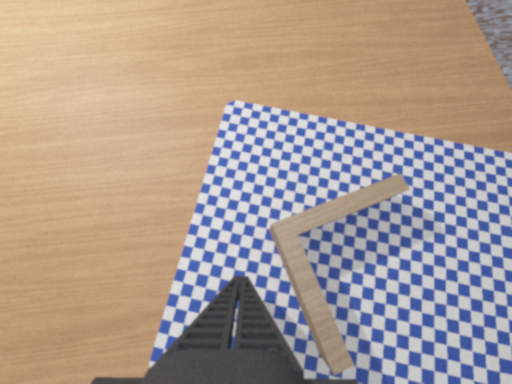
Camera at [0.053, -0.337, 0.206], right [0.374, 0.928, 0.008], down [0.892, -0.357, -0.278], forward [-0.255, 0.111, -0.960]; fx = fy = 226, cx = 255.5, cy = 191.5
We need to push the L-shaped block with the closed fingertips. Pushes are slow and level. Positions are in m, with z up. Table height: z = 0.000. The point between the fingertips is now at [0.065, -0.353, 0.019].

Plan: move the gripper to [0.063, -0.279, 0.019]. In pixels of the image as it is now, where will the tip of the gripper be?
[325, 241]

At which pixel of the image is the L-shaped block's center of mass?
[323, 245]

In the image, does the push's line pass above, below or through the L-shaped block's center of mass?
Through it

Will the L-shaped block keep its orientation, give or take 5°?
Yes

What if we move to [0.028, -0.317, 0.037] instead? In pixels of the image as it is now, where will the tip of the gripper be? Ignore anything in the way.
[266, 216]
